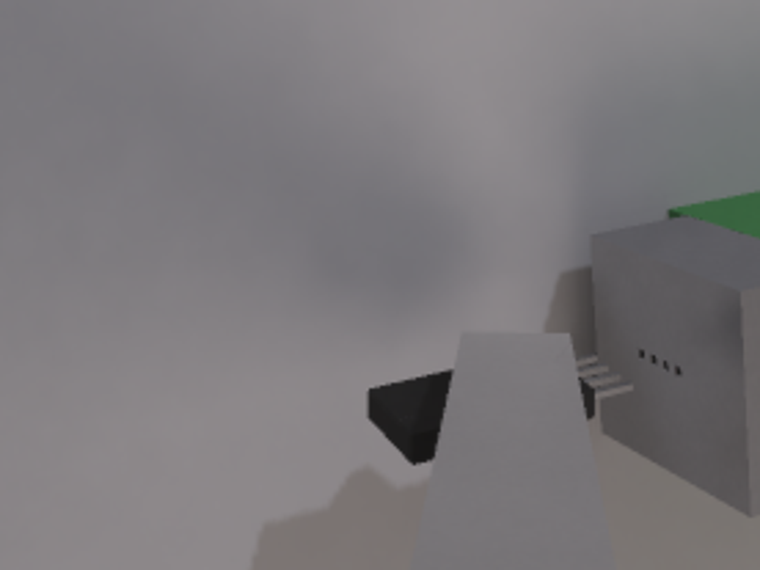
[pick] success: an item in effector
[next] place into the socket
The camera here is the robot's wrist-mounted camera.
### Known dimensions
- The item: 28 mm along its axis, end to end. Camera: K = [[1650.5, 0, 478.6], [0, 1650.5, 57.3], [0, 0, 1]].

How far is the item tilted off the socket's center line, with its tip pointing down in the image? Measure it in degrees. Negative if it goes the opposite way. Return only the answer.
0

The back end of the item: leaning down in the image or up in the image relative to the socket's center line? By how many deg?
0°

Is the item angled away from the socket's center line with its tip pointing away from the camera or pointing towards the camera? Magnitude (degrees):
0°

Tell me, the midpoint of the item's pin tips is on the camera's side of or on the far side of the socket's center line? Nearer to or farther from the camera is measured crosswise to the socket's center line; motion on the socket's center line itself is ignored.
Camera's side

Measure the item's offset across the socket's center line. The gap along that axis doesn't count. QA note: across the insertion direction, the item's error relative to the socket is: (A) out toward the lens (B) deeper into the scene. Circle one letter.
A

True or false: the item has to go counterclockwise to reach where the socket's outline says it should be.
True.

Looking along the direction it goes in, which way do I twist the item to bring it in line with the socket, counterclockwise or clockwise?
Twist it 9° counterclockwise.

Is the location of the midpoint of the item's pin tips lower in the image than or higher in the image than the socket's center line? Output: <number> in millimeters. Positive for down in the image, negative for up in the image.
0
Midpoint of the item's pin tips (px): (613, 371)
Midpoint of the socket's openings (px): (659, 362)
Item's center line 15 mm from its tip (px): (495, 400)
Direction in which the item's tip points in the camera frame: [0.89, -0.13, 0.45]
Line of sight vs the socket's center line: 60°
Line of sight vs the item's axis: 61°
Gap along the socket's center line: 7 mm
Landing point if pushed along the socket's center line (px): (666, 358)
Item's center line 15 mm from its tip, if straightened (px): (495, 400)
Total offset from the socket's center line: 2 mm
